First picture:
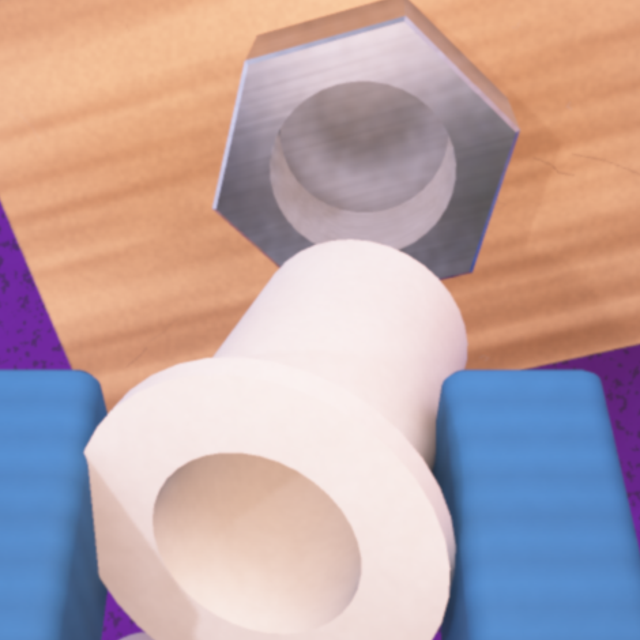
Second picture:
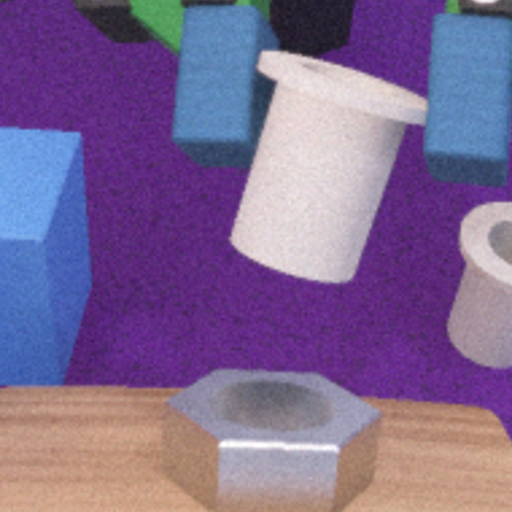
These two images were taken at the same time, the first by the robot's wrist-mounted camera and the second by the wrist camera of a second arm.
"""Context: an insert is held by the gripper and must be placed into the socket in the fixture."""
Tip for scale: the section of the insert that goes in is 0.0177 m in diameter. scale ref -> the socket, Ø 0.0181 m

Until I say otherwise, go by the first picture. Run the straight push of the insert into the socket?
No. Swing the insert's rear end 13° right, pivoting on its tip. Shift the insert 7.4 mm to the near side. Then push it straight in.

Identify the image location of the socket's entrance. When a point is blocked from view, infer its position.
(362, 171)

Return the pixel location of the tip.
(360, 338)

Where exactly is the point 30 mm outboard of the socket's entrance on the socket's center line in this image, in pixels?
(356, 312)

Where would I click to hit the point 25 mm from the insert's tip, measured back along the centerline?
(263, 528)

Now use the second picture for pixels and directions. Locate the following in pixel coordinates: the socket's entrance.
(273, 404)

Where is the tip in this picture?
(292, 255)

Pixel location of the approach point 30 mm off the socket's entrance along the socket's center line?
(287, 199)

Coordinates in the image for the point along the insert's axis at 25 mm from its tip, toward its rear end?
(346, 90)

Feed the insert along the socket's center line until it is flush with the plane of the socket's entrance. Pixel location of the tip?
(282, 386)

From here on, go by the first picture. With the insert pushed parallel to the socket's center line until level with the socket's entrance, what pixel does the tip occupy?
(363, 241)

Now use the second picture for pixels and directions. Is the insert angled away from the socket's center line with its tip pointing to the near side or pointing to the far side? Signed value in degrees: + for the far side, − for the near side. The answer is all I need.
2

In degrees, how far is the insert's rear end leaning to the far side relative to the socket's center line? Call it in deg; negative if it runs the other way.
-2

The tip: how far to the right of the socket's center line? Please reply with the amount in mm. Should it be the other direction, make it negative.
1.2

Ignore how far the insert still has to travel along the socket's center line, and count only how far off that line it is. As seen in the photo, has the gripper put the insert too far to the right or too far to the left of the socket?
It has put it too far to the right.

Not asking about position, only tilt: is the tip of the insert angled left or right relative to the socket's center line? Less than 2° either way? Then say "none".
left
